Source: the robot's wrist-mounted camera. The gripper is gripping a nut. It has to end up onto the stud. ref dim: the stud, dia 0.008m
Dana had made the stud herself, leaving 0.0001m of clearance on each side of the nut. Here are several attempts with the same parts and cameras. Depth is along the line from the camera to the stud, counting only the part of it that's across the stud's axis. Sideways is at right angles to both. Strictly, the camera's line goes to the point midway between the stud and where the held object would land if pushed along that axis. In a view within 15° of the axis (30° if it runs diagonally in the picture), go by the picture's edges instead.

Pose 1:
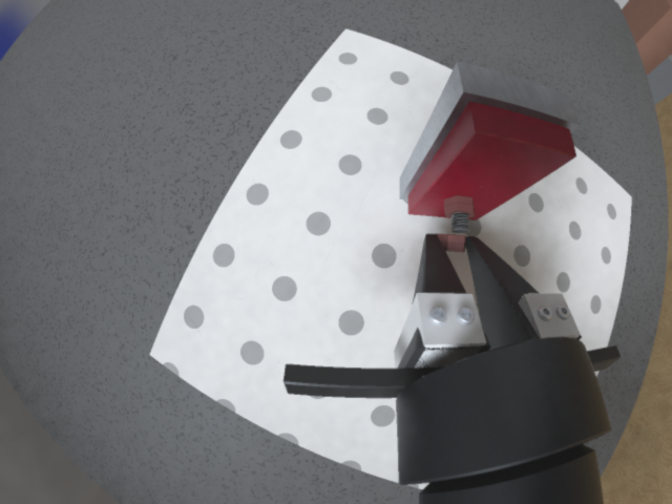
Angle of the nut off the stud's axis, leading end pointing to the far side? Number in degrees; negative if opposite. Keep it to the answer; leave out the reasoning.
-14
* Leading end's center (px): (451, 234)
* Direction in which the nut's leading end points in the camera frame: [0.07, -0.99, -0.10]

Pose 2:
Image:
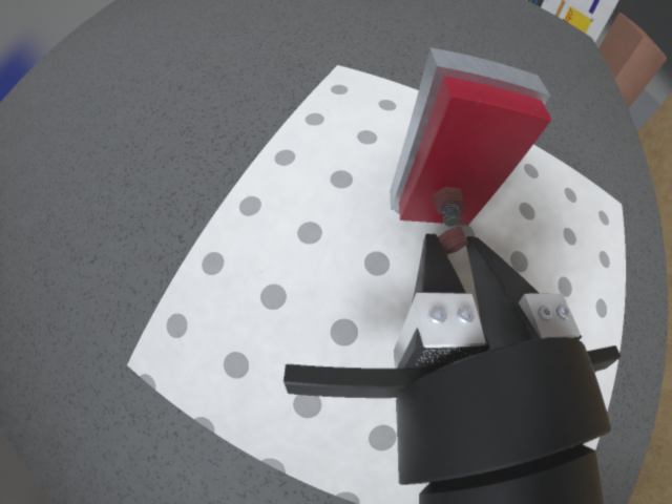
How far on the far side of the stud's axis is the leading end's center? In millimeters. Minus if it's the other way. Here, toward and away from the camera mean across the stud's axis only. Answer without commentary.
2.2
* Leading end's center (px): (448, 234)
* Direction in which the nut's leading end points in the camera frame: [-0.30, -0.89, 0.36]

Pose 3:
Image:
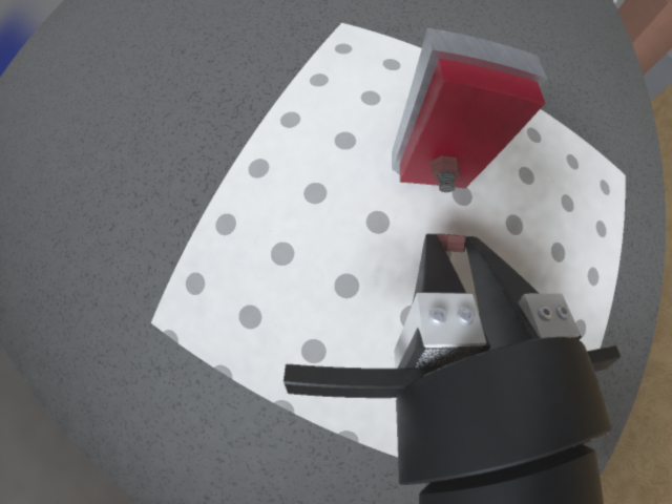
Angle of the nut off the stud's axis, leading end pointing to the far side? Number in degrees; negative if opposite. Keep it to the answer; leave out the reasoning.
-15
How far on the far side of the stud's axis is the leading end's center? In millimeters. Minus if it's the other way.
-2.4
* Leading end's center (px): (451, 234)
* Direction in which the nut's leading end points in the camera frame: [0.06, -0.99, -0.11]

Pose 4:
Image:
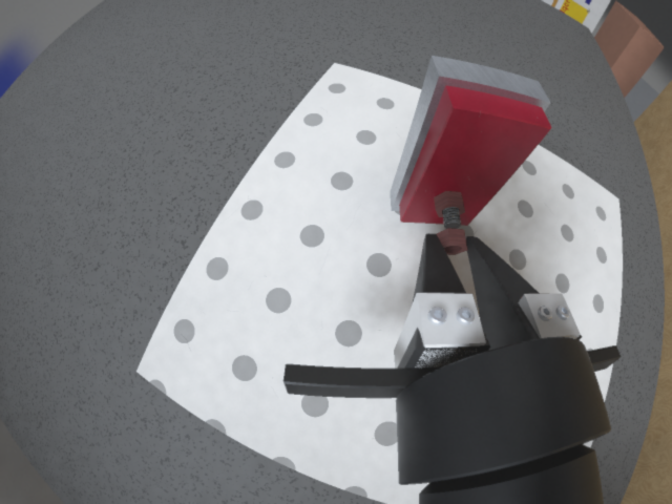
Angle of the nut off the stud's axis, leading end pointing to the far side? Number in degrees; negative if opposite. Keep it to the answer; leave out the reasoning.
2
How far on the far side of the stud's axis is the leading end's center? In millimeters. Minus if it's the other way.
-0.9
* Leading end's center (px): (450, 234)
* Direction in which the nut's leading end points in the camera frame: [0.05, -0.93, 0.37]

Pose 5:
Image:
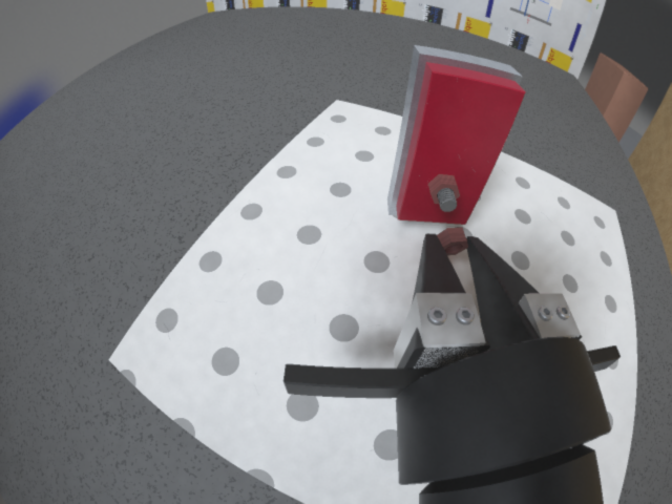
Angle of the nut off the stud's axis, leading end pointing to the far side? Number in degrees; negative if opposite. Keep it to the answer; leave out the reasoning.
-11
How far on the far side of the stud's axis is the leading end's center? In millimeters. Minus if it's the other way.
5.3
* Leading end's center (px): (449, 234)
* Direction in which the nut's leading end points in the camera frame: [-0.10, -0.89, 0.45]

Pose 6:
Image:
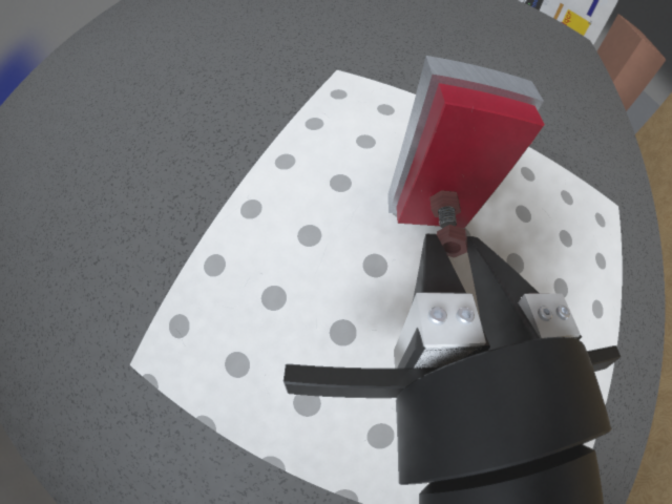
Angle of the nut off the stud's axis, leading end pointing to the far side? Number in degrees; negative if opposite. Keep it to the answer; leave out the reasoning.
15
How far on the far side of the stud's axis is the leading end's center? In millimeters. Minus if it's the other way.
0.0
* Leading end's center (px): (452, 235)
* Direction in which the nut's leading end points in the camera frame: [0.28, -0.80, 0.52]

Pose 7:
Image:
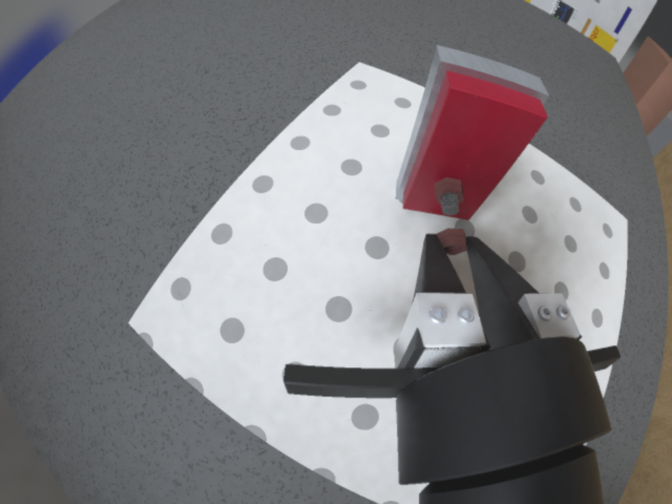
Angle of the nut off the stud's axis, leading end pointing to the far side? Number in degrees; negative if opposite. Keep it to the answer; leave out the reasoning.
-2
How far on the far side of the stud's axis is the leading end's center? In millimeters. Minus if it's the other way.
0.0
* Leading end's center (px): (450, 234)
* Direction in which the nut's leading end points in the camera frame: [0.05, -0.93, 0.37]

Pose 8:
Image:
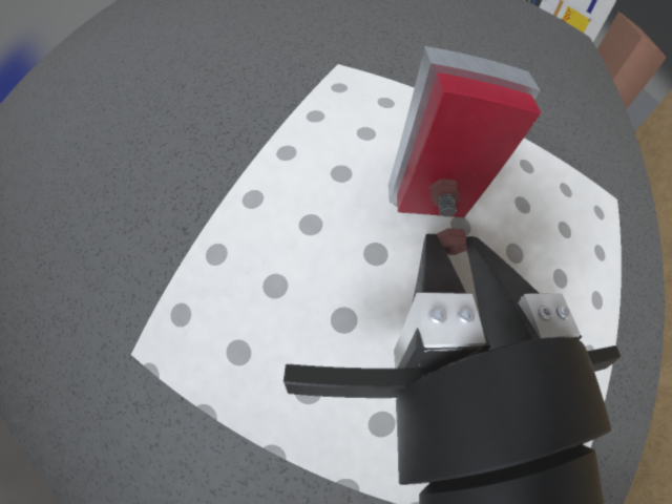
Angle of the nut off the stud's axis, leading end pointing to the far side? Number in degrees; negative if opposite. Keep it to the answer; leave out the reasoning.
0
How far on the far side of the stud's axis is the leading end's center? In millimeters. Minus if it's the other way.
0.0
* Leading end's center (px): (450, 234)
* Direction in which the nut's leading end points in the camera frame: [0.05, -0.93, 0.37]
